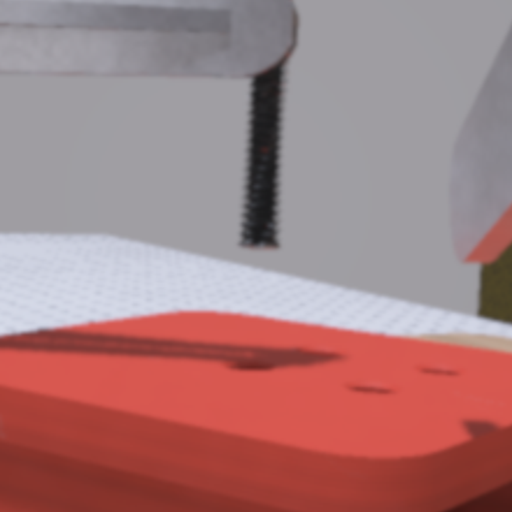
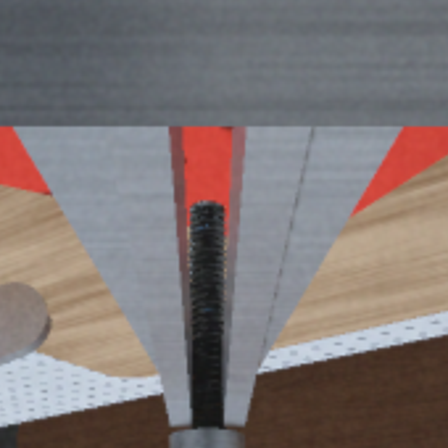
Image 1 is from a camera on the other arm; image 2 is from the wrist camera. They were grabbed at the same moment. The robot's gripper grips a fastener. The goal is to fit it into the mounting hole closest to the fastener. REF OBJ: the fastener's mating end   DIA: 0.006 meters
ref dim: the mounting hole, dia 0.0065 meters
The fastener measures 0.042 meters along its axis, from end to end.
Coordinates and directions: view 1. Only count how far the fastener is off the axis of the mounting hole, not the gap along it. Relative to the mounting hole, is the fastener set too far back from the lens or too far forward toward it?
Too far forward toward the lens, 2 mm.

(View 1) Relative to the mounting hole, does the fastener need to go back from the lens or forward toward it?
Back from the lens, 2 mm.

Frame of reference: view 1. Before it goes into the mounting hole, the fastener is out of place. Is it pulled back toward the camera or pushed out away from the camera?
Pulled back

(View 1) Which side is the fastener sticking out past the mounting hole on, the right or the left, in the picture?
right

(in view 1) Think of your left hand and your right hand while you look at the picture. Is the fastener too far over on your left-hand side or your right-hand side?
It's too far over on the right-hand side.
